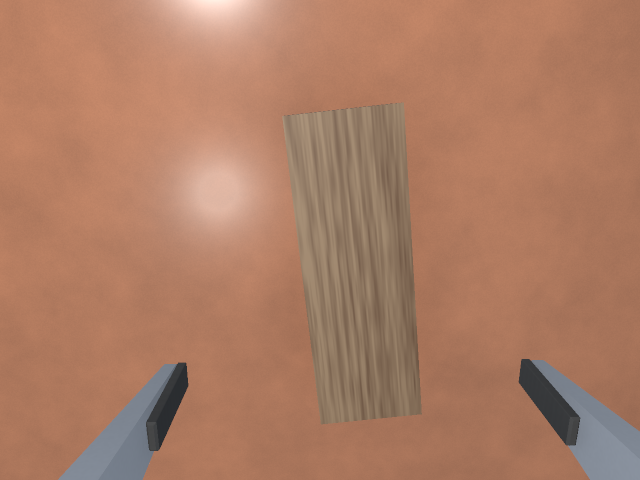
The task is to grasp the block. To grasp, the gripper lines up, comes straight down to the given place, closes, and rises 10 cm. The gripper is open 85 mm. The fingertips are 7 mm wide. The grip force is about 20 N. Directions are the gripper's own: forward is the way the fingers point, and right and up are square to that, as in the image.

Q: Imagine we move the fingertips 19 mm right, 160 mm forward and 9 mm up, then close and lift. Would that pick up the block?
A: Yes

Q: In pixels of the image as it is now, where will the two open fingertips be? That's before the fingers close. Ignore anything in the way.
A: [291, 209] and [437, 208]

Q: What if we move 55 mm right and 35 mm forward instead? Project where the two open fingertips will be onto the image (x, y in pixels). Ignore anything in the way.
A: [381, 314] and [638, 311]

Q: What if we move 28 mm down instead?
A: [196, 464] and [507, 460]
